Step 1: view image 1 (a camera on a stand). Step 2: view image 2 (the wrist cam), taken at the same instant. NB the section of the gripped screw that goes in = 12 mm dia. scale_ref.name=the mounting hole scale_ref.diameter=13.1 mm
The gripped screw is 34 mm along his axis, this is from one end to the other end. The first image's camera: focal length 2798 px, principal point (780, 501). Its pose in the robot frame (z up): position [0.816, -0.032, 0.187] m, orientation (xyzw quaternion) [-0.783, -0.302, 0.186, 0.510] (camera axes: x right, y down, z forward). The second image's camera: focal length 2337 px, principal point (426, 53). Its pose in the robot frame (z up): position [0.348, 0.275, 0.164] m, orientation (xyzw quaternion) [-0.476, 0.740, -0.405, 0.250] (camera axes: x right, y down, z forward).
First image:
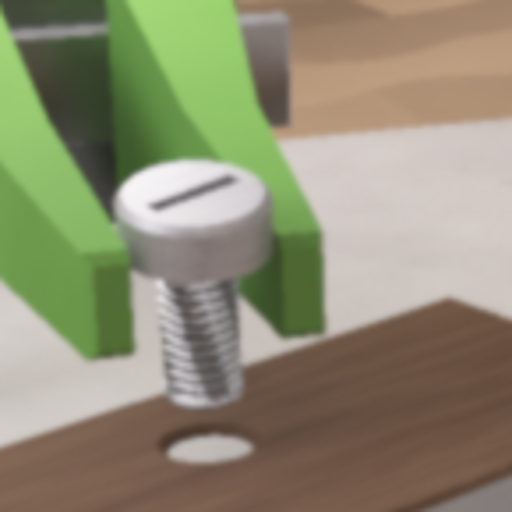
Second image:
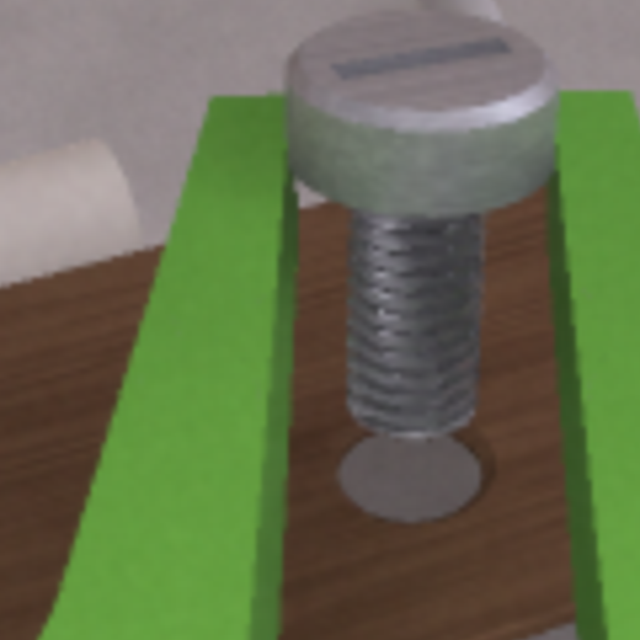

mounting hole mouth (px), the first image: (209, 442)
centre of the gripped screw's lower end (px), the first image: (204, 392)
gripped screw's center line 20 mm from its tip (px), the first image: (198, 276)
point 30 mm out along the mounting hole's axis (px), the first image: (195, 255)
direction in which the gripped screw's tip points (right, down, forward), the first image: [-0.07, 0.84, 0.54]
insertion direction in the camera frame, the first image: [-0.02, 0.91, 0.41]
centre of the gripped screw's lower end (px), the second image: (411, 406)
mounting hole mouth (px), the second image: (410, 462)
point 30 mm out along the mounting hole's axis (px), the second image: (414, 196)
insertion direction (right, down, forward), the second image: [-0.02, 0.84, 0.55]
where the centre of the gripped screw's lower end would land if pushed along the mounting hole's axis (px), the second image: (410, 471)
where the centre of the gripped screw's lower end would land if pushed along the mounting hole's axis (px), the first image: (207, 439)

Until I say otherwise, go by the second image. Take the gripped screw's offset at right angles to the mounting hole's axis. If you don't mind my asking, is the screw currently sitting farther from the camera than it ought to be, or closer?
closer

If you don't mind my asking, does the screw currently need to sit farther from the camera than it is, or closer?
farther

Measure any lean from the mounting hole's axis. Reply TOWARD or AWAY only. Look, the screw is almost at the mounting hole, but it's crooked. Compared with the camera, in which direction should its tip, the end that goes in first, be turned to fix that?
AWAY

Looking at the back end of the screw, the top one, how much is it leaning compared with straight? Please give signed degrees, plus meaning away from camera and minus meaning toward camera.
+9°
